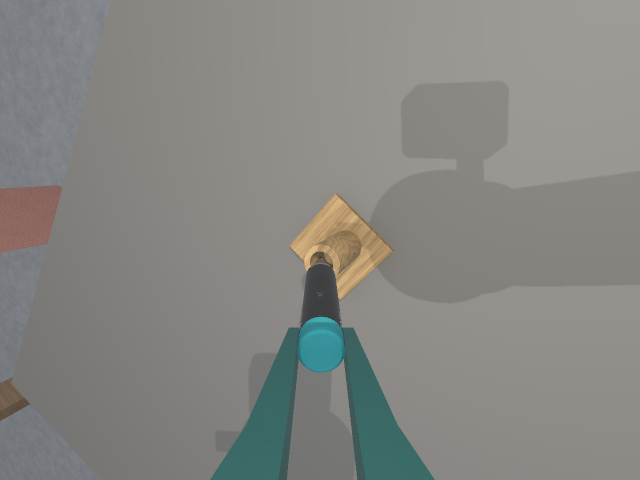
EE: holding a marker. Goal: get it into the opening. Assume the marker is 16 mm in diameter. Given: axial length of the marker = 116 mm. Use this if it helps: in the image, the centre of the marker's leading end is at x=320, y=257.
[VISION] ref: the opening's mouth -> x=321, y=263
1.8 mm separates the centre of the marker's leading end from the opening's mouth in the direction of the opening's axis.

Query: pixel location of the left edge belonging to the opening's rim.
x=309, y=262
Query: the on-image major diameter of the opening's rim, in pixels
25
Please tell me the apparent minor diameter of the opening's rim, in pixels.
22
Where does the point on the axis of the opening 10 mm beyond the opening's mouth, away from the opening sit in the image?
x=315, y=267
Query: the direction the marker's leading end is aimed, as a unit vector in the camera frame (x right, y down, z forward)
[0.00, -0.22, 0.97]
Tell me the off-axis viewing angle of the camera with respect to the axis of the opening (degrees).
27
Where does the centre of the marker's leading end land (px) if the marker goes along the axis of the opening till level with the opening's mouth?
x=321, y=257
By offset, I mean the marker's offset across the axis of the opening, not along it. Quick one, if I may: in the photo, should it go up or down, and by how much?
Down, 4.5 mm
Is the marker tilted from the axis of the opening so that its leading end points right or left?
left
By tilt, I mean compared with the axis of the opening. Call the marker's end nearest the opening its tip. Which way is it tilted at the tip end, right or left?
left
